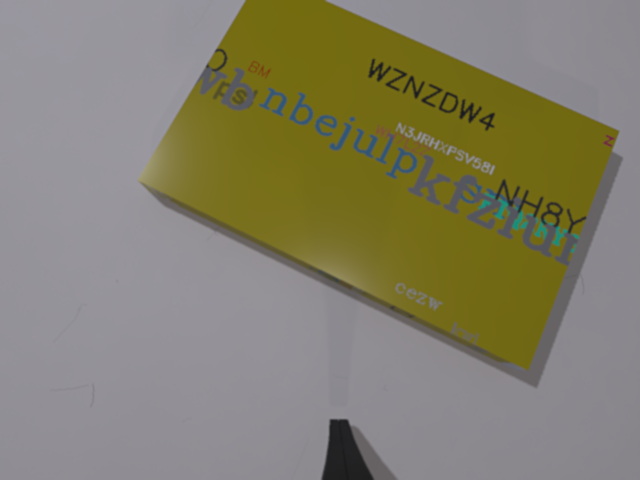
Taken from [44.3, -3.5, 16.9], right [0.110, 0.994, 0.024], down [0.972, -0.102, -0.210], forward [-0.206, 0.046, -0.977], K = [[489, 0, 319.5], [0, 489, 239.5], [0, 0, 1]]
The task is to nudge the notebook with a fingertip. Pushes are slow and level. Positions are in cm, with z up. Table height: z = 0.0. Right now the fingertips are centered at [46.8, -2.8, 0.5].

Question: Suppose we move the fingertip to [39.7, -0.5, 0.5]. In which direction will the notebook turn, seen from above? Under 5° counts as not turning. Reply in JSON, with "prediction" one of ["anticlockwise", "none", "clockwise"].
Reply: {"prediction": "none"}
